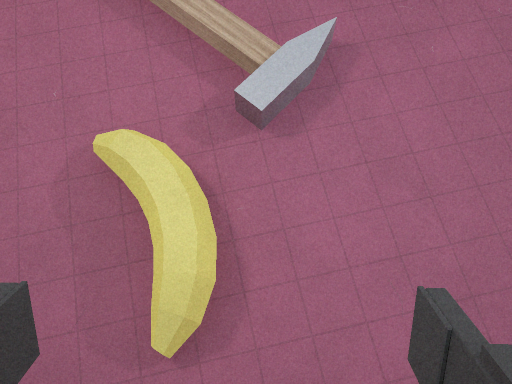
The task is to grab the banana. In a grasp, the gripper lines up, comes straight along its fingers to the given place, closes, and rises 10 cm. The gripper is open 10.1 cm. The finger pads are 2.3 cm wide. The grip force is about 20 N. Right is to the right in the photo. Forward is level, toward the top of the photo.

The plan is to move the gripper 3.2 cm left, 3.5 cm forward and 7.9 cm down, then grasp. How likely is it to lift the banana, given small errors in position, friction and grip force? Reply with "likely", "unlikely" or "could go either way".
likely

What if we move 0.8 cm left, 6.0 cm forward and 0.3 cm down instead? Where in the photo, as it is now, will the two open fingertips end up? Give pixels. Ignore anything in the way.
(51, 132) and (357, 134)

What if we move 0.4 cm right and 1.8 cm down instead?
(77, 325) and (406, 330)

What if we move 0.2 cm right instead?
(41, 318) and (418, 323)
